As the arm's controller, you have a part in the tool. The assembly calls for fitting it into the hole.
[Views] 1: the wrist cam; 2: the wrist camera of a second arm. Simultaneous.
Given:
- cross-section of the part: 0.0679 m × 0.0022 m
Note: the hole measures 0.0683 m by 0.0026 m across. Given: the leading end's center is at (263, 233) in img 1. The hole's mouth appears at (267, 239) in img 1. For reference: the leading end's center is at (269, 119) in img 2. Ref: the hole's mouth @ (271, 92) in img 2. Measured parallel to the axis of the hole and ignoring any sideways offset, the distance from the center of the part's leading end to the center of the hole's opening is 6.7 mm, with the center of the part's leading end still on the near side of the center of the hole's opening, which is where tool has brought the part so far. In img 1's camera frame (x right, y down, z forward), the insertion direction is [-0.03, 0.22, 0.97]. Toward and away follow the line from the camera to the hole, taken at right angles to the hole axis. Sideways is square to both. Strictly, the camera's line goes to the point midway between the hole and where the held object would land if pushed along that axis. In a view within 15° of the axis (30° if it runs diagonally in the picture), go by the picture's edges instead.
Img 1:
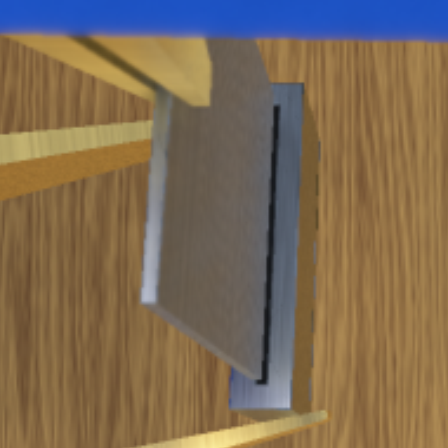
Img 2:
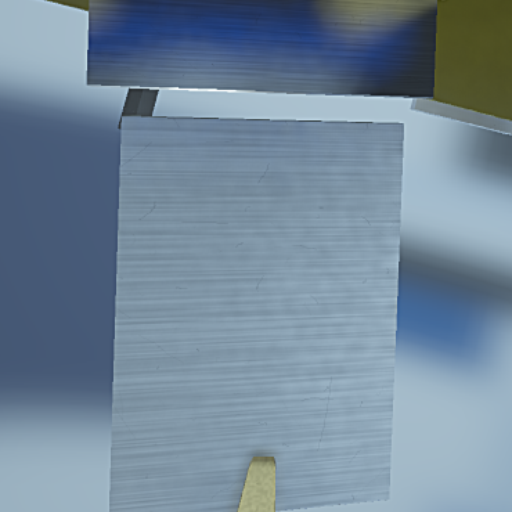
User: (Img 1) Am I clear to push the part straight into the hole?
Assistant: Yes. It's lined up and straight, so push it straight in.
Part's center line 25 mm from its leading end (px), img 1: (247, 203)
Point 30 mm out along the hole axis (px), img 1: (247, 205)
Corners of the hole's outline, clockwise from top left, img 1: (268, 105), (278, 105), (266, 382), (255, 381)
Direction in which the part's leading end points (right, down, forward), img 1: [-0.04, 0.22, 0.97]
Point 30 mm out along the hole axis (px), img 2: (266, 212)
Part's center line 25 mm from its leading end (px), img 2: (266, 219)
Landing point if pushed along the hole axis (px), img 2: (270, 92)
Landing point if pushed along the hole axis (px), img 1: (267, 239)
